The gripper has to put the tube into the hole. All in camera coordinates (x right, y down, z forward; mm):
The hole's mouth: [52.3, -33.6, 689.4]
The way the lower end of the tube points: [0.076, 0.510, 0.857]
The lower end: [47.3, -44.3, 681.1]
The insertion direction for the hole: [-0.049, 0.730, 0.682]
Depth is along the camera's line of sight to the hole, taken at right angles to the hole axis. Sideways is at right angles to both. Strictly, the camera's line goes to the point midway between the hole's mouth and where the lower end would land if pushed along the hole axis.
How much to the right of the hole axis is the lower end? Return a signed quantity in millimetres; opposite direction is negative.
-6
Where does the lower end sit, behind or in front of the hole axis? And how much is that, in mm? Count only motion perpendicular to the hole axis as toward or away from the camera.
1 mm behind
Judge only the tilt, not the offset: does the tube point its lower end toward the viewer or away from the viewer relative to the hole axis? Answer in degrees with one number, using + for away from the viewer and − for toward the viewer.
17
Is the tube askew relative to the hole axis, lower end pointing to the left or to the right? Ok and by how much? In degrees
5 degrees right
